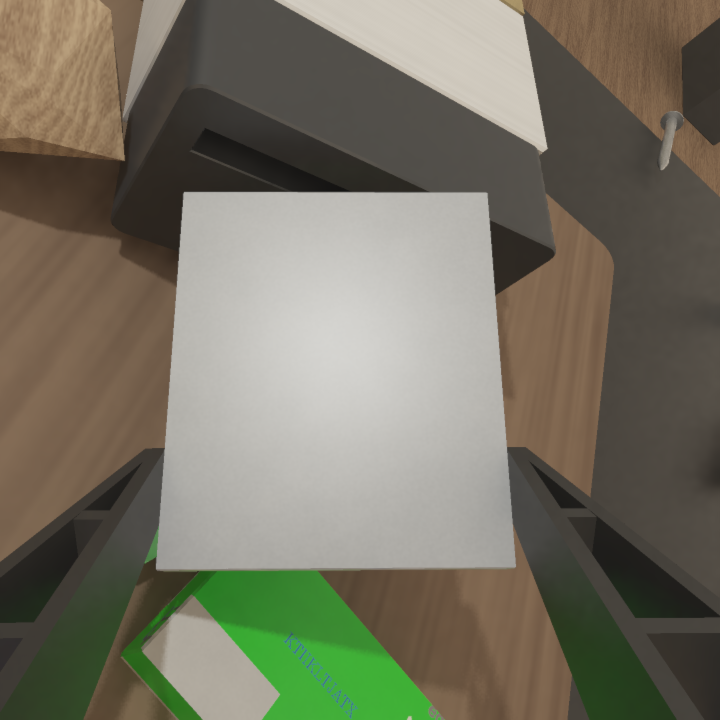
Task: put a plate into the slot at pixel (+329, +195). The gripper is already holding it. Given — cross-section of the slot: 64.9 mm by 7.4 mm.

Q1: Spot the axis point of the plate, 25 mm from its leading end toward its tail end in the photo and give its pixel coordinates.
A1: (336, 307)

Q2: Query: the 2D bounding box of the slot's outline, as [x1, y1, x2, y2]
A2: [191, 129, 446, 248]

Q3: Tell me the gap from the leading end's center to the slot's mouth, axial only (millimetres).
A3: 9

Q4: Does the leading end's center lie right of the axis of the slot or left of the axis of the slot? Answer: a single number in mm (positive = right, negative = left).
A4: 2

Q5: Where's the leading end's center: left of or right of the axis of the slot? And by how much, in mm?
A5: 2 mm right

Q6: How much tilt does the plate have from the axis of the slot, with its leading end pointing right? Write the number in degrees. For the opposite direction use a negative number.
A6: 0

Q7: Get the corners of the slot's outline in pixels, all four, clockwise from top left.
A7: (205, 129), (446, 233), (427, 248), (191, 150)

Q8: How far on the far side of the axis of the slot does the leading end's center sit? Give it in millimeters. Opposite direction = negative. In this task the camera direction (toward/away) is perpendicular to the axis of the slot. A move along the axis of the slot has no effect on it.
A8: -9

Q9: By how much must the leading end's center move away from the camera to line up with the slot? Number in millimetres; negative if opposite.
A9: 9

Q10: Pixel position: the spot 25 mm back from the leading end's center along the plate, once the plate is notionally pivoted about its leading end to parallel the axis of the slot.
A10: (336, 298)

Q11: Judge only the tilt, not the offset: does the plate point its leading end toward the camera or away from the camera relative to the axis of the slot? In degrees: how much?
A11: 9° toward

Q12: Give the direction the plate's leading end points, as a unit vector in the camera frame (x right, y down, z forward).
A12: [-0.01, -0.95, 0.31]

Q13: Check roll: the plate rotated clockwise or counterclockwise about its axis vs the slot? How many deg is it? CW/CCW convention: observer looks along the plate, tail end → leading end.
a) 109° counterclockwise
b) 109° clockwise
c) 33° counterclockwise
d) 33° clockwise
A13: c

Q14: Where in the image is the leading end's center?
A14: (336, 200)

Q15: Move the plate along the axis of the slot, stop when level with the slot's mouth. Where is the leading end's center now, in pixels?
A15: (335, 168)
